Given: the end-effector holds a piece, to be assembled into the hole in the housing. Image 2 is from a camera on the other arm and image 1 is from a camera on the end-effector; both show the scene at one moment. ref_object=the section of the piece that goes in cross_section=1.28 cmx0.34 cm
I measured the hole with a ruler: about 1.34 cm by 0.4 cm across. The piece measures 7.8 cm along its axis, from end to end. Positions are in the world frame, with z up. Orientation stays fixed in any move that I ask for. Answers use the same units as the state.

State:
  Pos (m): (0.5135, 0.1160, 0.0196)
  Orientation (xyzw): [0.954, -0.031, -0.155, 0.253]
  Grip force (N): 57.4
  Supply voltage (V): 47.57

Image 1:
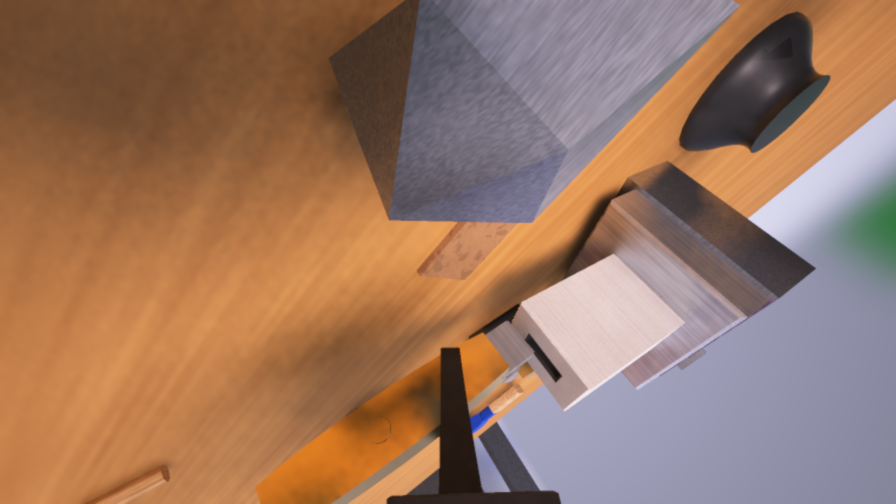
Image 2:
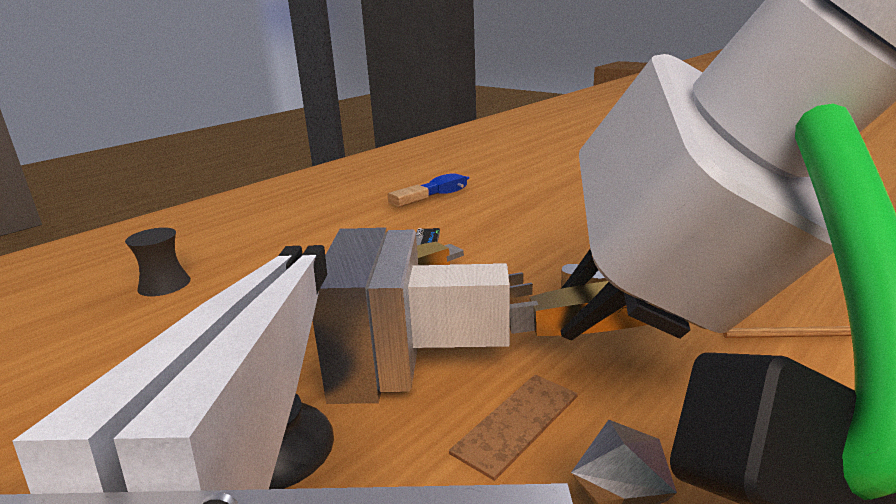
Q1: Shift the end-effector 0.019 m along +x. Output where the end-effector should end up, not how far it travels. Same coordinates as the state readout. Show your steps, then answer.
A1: Now at (0.5135, 0.1160, 0.0196)
Move by (0.0190, 0.0000, 0.0000)
x: 0.5135 + 0.0190 = 0.5325
y: 0.1160 + 0.0000 = 0.1160
z: 0.0196 + 0.0000 = 0.0196
So: (0.5325, 0.1160, 0.0196)
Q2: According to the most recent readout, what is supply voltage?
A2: 47.57 V
